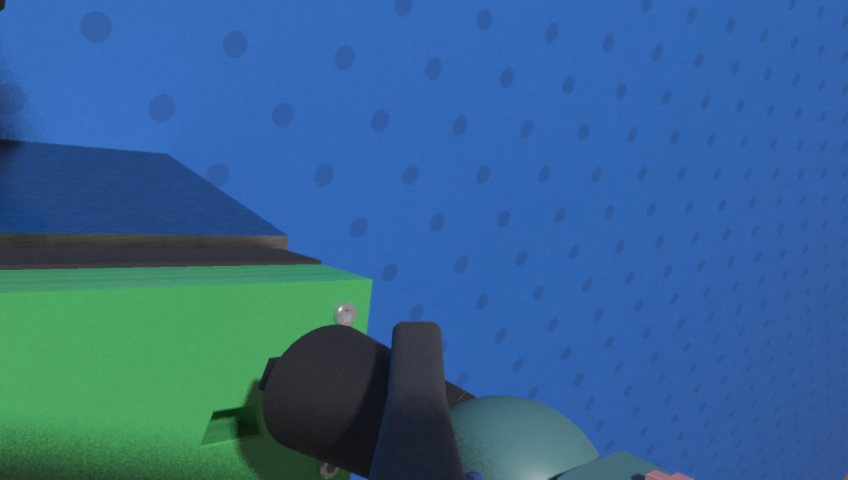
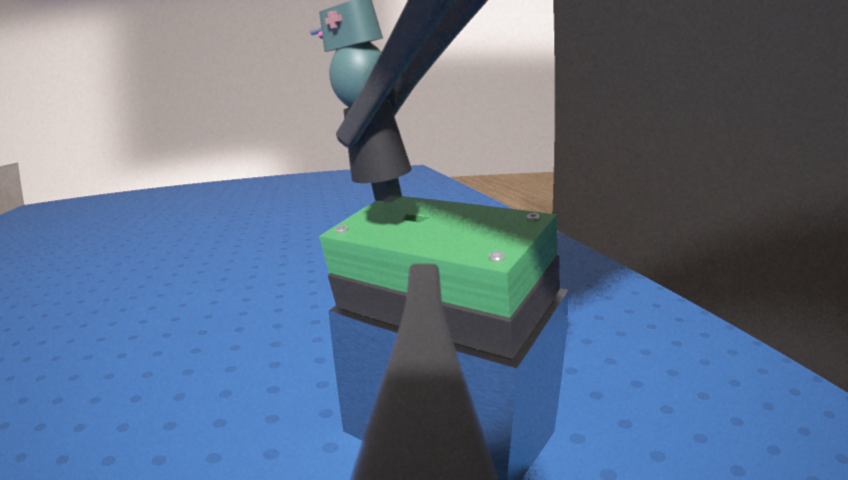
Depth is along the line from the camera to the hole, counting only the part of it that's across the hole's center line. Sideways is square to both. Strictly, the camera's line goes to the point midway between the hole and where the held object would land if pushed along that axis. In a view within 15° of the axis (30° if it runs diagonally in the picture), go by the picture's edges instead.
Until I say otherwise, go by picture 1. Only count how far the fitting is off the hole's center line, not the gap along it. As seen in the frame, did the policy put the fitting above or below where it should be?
Above

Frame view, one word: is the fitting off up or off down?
up

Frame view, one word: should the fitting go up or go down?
down

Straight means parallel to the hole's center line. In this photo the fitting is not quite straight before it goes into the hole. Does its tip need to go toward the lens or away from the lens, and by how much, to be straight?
Away from the lens, 5°

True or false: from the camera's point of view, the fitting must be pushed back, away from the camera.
True

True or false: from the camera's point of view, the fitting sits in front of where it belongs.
True
